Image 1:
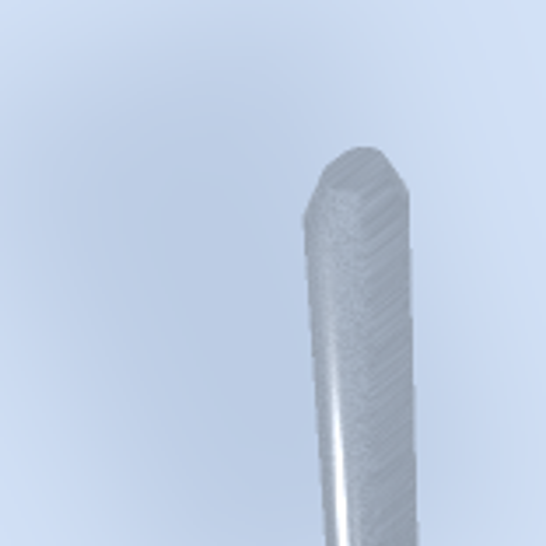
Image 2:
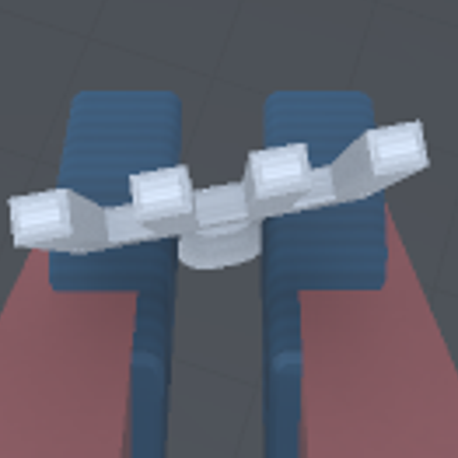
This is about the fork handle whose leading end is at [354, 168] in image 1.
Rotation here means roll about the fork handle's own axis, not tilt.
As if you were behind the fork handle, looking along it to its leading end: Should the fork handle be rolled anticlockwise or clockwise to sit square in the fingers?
Clockwise
